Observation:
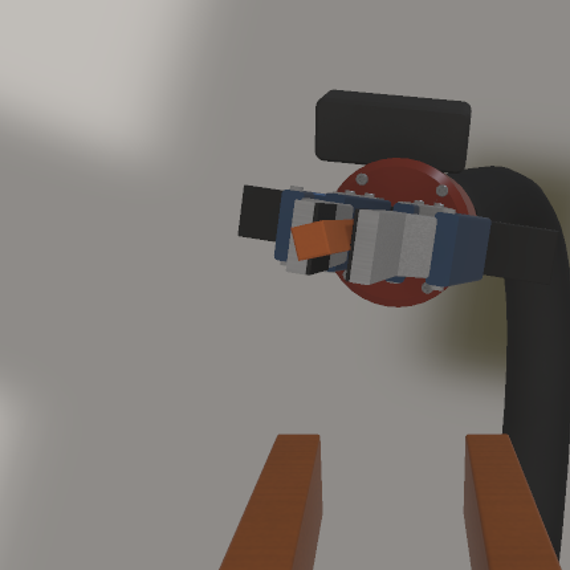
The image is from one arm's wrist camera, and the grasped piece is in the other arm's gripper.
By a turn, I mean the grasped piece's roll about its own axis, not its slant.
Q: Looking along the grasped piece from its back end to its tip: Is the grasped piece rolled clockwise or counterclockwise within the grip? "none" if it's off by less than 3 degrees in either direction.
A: Clockwise

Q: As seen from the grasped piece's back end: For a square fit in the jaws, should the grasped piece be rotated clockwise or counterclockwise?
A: Counterclockwise

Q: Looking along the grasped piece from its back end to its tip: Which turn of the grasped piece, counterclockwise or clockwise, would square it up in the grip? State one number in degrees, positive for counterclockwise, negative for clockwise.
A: 21

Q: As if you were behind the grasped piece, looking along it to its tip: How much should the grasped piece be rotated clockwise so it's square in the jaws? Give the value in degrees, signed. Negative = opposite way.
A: -21
